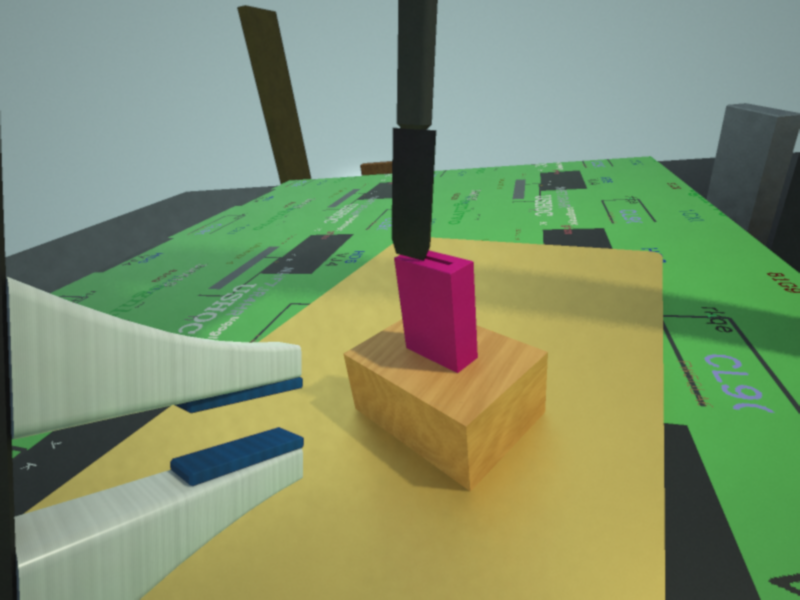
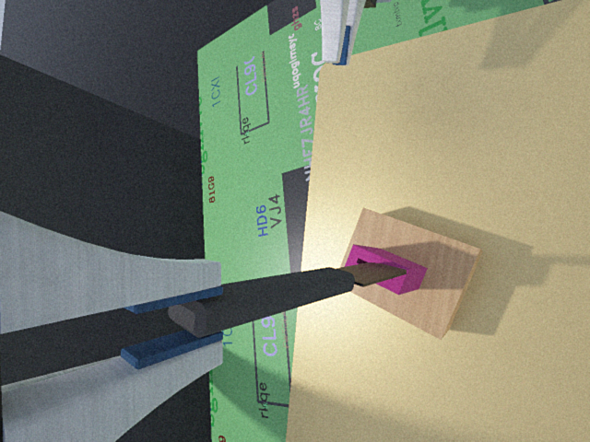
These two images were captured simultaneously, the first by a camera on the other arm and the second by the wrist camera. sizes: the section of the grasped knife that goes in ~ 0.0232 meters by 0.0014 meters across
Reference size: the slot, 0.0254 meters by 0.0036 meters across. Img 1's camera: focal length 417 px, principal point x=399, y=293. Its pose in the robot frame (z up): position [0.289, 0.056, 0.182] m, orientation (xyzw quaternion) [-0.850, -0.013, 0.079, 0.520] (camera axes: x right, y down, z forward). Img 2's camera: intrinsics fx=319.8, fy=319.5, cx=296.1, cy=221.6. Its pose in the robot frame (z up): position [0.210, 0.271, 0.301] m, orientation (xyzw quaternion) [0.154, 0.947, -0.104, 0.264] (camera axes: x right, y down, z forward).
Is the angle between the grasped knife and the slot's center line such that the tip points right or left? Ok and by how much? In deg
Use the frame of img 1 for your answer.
8° left
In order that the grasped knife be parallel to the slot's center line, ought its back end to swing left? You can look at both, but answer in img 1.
yes
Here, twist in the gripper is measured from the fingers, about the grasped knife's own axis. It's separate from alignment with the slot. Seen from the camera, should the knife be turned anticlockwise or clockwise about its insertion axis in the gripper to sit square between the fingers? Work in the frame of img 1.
Anticlockwise
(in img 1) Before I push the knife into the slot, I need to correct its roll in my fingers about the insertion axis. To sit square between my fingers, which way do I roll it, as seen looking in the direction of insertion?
Counterclockwise
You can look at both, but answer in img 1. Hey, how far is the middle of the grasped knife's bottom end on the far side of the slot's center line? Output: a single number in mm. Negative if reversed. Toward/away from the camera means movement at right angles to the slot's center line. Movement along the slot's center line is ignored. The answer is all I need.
3.4
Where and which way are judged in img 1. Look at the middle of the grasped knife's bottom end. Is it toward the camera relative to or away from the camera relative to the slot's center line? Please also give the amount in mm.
3.4 mm away
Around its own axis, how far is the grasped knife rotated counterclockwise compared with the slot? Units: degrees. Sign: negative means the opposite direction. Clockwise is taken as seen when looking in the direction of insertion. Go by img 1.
11
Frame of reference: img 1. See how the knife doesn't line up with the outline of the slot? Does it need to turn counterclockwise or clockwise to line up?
clockwise
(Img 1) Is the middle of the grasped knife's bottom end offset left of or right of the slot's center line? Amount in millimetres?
11.2 mm left
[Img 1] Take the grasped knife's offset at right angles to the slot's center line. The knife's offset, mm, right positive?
-11.2 mm
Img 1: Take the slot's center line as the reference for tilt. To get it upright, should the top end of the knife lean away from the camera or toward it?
toward
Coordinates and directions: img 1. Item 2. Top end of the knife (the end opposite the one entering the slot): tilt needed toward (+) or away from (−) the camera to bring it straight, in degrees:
2°
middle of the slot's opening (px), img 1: x=432, y=258
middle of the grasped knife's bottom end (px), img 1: x=409, y=257
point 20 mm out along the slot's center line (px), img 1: x=428, y=221
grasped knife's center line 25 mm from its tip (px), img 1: x=411, y=209
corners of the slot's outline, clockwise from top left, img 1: x=412, y=255, x=416, y=253, x=453, y=262, x=448, y=265
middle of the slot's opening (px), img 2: x=374, y=268
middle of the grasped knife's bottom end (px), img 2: x=392, y=266
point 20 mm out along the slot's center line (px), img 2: x=363, y=268
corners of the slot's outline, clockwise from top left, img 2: x=358, y=257, x=394, y=274, x=392, y=279, x=356, y=262
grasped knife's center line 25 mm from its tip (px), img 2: x=375, y=270
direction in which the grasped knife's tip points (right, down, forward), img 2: [0.62, 0.02, 0.78]
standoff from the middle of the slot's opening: 0.9 mm
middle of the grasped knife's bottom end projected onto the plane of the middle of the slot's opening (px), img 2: x=393, y=266
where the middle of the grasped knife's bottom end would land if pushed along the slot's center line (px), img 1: x=410, y=258
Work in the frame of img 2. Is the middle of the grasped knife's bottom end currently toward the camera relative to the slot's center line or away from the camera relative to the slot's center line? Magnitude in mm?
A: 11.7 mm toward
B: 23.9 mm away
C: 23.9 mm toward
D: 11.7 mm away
A
